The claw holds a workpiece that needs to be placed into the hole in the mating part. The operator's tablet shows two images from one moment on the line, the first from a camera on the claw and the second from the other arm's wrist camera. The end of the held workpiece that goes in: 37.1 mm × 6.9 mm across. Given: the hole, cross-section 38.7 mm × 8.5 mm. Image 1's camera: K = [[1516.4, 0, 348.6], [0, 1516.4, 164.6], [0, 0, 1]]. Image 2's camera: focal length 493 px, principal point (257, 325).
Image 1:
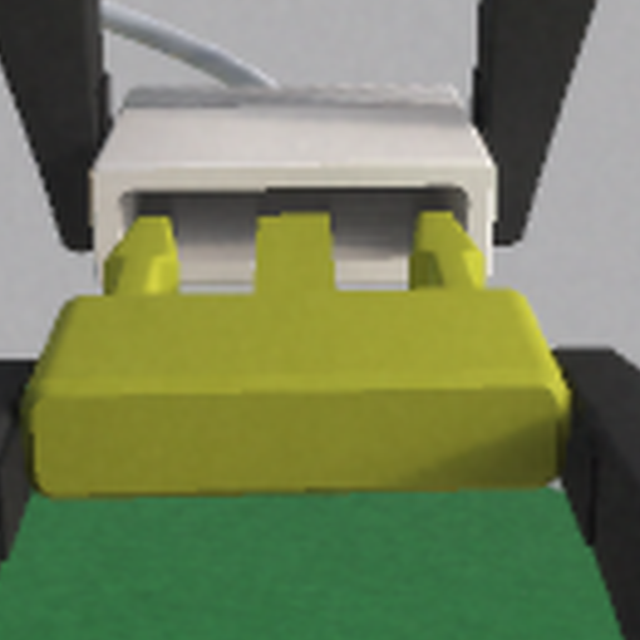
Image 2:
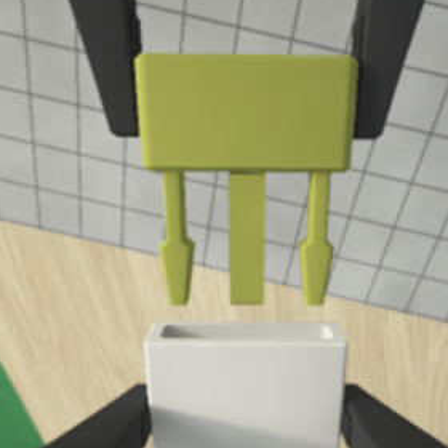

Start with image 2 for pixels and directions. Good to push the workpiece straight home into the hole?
Yes. It's lined up and straight, so slide it straight in.
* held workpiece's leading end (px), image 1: (294, 245)
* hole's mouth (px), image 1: (293, 224)
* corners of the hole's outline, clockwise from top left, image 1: (115, 190), (469, 185), (468, 258), (119, 264)
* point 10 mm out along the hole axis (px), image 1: (294, 252)
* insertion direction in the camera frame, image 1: [-0.04, -0.25, 0.97]
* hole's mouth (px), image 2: (246, 331)
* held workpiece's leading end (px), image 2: (246, 300)
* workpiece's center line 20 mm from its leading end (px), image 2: (246, 209)
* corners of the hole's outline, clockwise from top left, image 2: (164, 324), (328, 324), (333, 338), (158, 338)
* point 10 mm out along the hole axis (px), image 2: (246, 289)
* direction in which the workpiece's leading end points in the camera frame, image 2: [-0.01, 0.93, 0.36]
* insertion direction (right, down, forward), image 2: [-0.01, 0.93, 0.36]
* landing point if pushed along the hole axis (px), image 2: (246, 331)
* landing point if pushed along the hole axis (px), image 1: (293, 224)
